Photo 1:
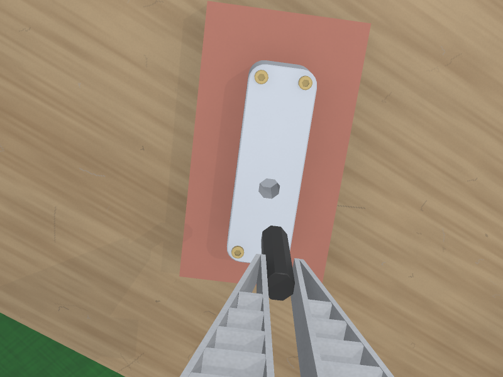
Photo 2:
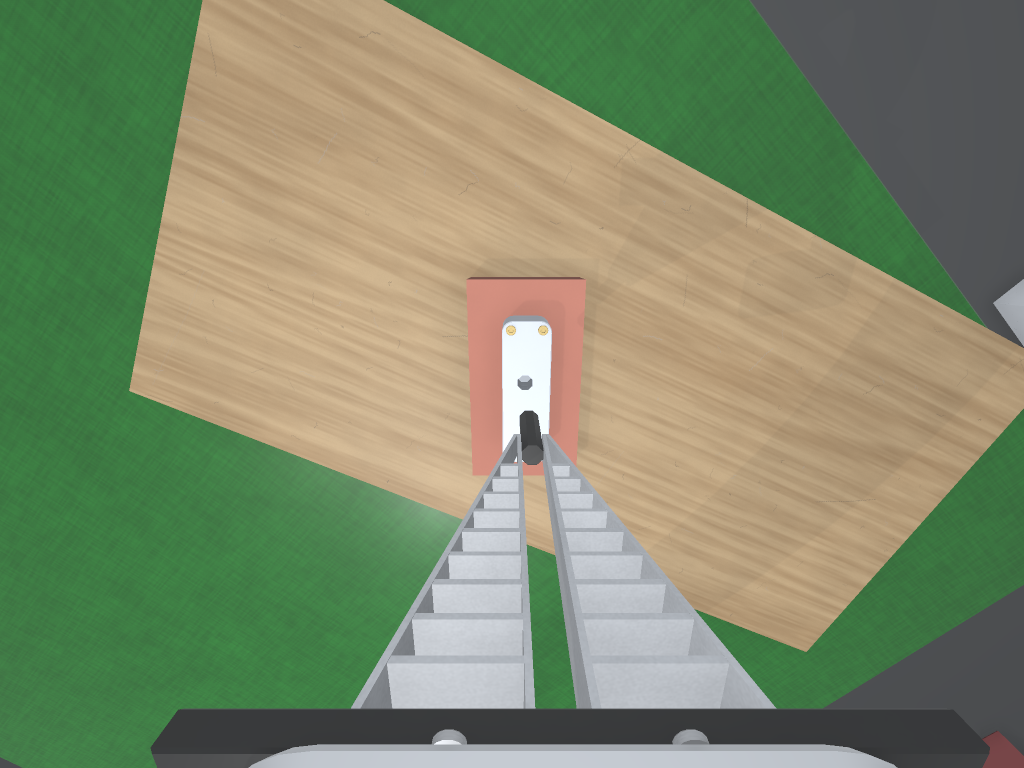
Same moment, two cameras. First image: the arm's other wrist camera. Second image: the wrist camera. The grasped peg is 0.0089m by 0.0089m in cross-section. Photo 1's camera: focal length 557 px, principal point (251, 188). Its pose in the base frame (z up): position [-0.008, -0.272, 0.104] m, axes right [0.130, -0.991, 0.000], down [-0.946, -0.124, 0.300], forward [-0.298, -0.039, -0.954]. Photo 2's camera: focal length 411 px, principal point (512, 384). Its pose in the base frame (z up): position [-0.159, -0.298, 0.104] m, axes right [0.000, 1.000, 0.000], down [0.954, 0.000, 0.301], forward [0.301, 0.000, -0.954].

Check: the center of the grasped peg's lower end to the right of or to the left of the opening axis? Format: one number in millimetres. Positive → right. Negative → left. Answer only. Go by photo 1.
0.0
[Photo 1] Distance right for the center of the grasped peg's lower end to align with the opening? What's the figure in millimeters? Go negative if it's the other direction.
0.0
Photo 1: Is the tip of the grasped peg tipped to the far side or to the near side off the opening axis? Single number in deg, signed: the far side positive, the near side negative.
0
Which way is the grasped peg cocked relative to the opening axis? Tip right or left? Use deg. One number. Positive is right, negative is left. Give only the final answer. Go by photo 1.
0
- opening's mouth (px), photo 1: (269, 188)
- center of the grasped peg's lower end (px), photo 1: (274, 237)
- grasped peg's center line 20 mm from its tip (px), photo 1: (276, 260)
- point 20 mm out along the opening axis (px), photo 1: (270, 202)
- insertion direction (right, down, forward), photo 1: [0.00, -0.30, 0.95]
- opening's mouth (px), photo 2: (525, 382)
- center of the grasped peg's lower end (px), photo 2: (528, 418)
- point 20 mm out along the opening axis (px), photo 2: (526, 393)
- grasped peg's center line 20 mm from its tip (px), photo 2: (530, 436)
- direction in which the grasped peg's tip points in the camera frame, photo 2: [0.00, -0.30, 0.95]
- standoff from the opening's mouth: 58.3 mm
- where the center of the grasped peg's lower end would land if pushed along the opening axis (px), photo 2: (525, 382)
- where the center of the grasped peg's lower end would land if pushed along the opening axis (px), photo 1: (269, 188)
